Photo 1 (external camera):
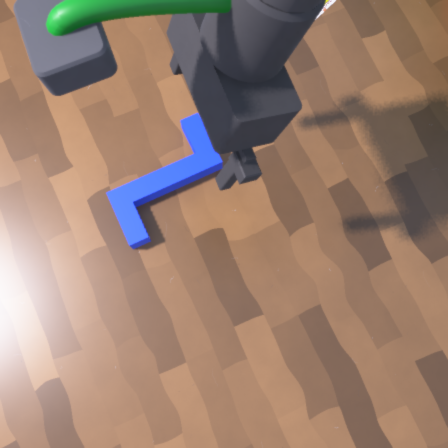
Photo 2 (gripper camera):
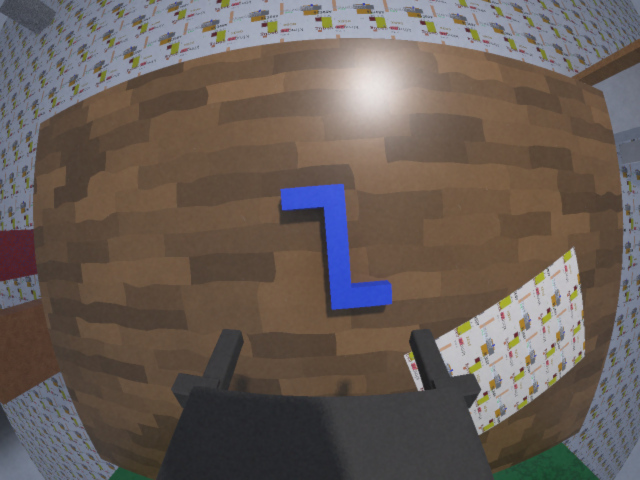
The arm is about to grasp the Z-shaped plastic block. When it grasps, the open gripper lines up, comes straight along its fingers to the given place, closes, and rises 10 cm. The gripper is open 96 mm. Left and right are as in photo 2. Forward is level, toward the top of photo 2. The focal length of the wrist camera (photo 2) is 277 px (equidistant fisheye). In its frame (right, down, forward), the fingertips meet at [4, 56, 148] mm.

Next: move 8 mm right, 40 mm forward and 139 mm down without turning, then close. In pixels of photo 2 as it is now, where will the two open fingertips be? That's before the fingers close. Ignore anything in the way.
[288, 247] and [380, 247]

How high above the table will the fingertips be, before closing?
6 mm

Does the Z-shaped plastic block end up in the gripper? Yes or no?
Yes

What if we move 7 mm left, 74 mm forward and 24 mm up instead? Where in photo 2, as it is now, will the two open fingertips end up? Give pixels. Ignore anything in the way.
[206, 203] and [417, 201]

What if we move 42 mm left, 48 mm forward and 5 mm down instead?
[177, 251] and [337, 252]

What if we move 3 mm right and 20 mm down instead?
[256, 324] and [405, 324]
